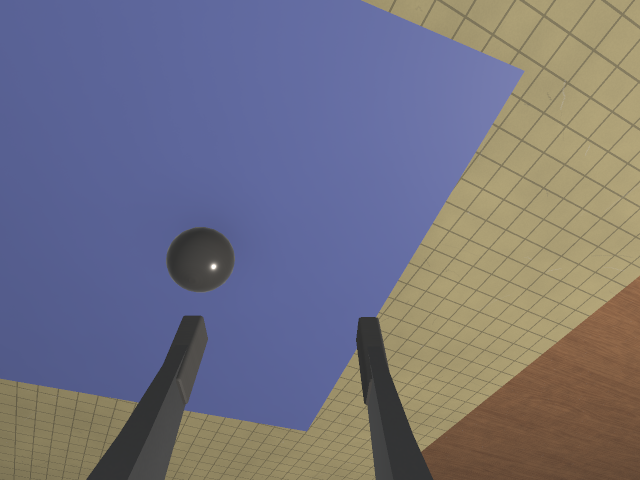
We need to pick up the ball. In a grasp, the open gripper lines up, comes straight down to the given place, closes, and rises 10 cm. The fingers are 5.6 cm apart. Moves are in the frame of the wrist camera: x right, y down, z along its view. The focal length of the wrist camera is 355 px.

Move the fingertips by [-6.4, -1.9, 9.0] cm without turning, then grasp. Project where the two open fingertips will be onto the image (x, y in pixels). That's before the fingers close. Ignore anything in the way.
[149, 261] and [239, 262]

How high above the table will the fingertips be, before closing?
2.5 cm

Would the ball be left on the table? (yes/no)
no

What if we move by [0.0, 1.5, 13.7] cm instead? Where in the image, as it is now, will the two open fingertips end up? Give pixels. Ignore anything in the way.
[264, 303] and [338, 303]

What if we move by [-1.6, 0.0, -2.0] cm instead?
[134, 343] and [313, 344]
